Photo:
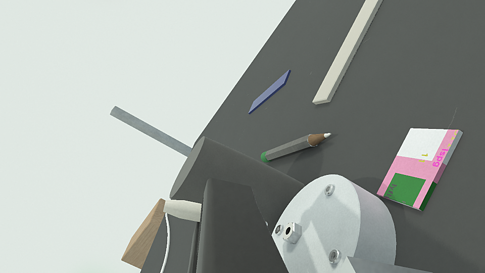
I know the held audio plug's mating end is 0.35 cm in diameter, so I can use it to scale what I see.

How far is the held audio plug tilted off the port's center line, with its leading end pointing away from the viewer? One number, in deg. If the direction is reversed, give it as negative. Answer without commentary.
-7.3
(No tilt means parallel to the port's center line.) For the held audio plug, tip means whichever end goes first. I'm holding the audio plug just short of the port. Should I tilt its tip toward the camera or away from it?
Away from the camera.
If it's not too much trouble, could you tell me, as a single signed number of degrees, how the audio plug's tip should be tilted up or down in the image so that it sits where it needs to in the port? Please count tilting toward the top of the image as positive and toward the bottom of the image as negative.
-15.8°
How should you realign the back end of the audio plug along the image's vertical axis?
Tilt it up
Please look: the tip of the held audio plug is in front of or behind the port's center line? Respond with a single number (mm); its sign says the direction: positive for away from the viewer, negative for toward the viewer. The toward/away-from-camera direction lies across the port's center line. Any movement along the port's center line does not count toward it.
-3.9
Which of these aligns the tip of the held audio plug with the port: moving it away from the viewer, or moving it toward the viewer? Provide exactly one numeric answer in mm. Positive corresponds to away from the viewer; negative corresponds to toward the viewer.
3.9
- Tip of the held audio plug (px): (266, 226)
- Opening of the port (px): (288, 230)
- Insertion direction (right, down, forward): [0.85, 0.49, 0.21]
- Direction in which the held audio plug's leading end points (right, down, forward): [0.97, 0.23, 0.13]
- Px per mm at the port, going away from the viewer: 1.0
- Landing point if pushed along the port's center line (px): (289, 237)
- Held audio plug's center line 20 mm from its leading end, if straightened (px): (226, 205)
